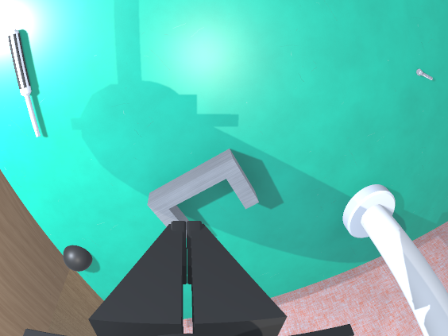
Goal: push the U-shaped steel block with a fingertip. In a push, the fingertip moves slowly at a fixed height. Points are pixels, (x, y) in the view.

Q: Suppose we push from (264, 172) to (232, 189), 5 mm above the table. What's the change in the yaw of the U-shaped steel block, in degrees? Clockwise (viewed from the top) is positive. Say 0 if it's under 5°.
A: 13
